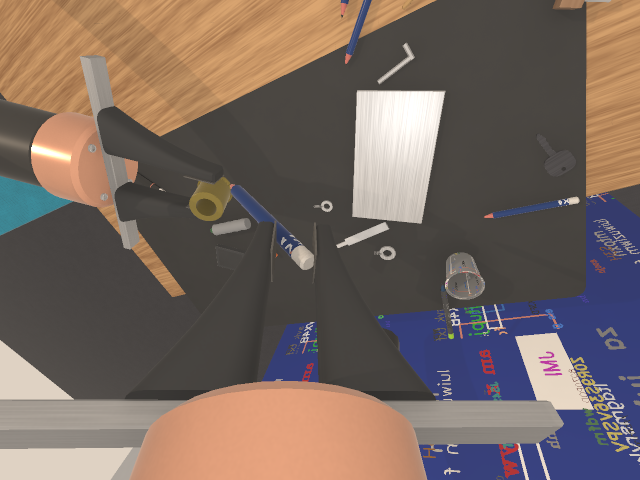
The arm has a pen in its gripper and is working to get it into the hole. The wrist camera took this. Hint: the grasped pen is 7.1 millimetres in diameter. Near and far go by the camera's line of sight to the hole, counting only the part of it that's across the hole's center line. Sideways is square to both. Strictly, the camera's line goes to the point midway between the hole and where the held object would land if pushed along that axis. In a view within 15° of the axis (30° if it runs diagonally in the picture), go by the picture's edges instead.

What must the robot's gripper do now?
Tilt the pen's back end 24° left and 20° farther from the camera, pivoting on its leading end. Move the pen 6.4 mm left and 23.5 mm farther from the camera. Then guide it straight in.
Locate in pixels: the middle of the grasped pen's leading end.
[230, 184]
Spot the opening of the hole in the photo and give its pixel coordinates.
[206, 207]
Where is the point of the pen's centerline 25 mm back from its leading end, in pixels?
[246, 200]
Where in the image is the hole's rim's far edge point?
[202, 214]
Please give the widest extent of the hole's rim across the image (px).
21
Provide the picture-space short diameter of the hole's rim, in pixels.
16
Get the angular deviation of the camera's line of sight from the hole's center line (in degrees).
35
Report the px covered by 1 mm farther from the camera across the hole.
1.3
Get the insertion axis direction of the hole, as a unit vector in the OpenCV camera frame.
[-0.04, -0.59, 0.81]
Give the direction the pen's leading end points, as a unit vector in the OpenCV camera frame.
[-0.54, -0.47, 0.70]
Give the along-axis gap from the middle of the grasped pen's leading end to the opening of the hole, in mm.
1.7
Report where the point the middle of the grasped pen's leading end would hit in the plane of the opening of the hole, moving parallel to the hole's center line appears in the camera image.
[230, 182]
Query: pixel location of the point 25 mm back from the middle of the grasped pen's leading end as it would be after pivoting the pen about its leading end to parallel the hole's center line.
[220, 205]
